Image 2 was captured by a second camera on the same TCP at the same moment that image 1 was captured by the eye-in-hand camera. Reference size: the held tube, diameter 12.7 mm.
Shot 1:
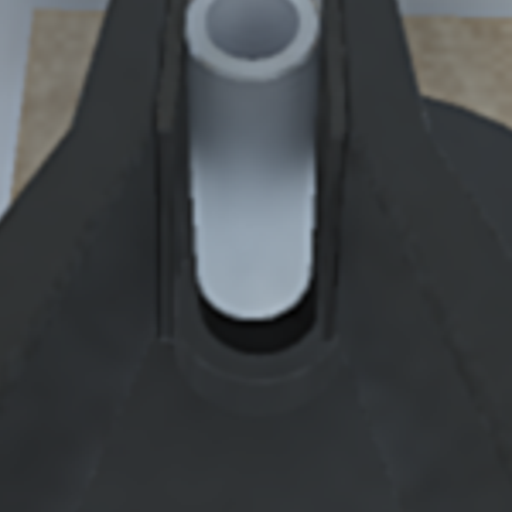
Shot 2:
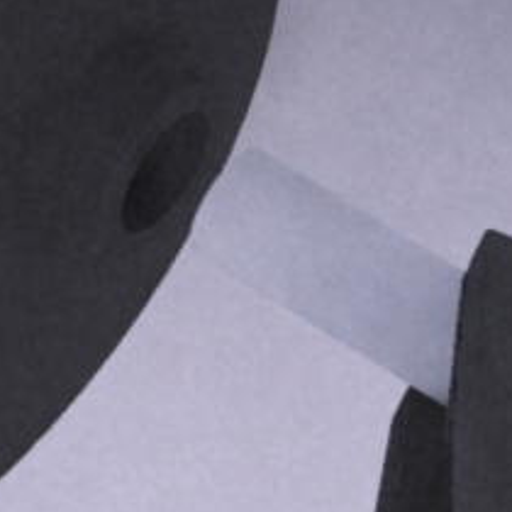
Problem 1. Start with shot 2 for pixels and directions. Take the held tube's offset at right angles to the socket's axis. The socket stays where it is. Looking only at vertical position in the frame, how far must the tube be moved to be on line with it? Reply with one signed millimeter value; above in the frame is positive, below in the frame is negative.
-1 mm
